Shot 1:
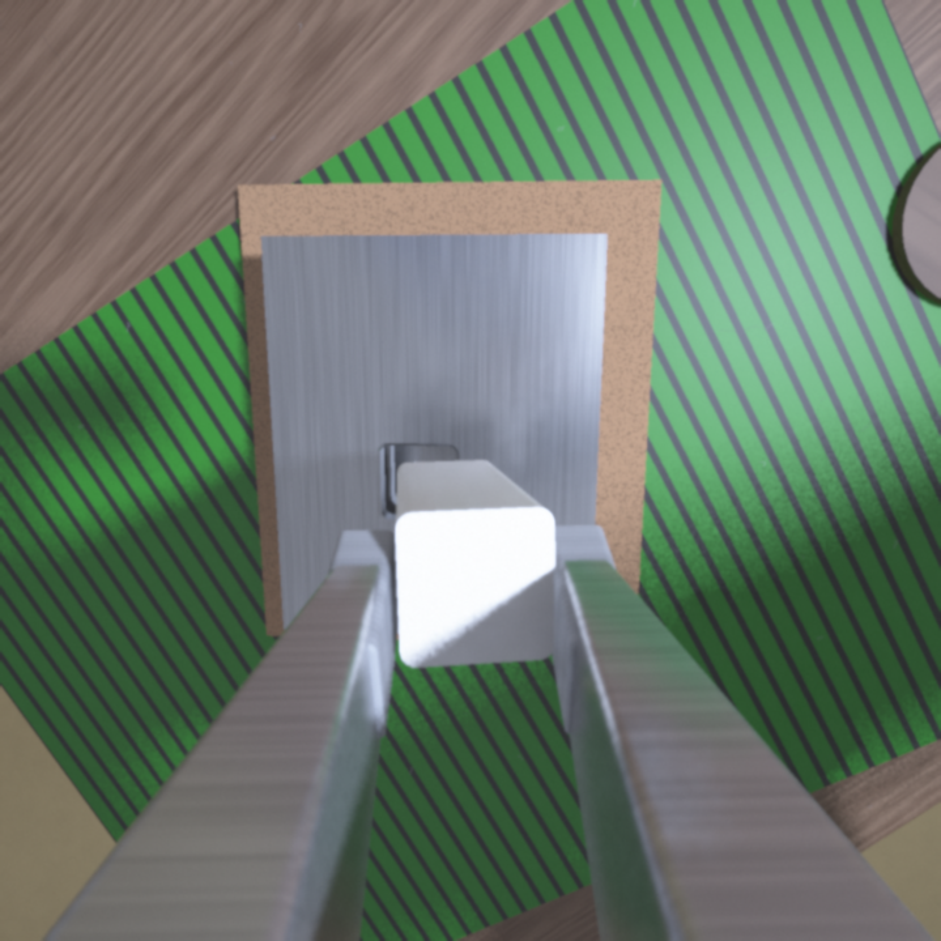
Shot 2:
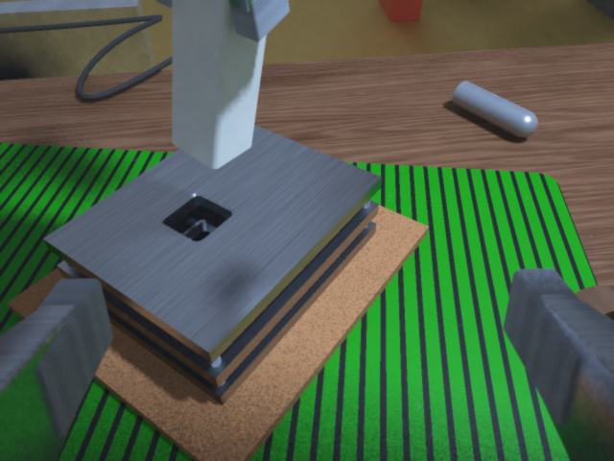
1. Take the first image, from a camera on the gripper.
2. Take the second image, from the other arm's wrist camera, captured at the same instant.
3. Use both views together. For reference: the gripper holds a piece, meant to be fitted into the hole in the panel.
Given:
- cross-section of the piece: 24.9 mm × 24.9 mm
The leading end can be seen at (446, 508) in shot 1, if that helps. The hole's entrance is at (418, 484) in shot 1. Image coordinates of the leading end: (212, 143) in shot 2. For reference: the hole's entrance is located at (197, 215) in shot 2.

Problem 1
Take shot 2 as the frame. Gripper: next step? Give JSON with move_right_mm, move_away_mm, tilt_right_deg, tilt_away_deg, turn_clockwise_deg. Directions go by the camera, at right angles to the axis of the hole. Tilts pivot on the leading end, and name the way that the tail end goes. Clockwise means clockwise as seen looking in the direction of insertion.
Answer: {"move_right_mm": -12.5, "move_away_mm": 8.2, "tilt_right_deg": -10, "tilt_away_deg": 4, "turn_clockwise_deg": 1}
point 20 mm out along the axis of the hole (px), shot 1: (408, 499)
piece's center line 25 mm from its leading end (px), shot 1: (453, 527)
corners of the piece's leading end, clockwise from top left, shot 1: (397, 462), (492, 459), (494, 552), (400, 556)
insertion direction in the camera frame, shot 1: [0.07, -0.21, 0.98]
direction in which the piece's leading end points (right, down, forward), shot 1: [-0.10, -0.12, 0.99]
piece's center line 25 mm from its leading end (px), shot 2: (216, 91)
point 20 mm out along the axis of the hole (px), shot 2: (190, 184)
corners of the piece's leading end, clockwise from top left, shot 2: (169, 141), (210, 119), (253, 145), (214, 170)
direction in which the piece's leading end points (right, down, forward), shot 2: [-0.18, 0.69, 0.70]
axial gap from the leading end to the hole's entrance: 46 mm
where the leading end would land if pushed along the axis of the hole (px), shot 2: (225, 222)
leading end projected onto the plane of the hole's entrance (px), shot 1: (461, 472)
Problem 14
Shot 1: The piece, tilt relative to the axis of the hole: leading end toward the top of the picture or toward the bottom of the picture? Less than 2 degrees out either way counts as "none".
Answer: down
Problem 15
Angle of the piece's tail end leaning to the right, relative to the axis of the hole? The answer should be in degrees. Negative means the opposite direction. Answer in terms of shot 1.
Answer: 10
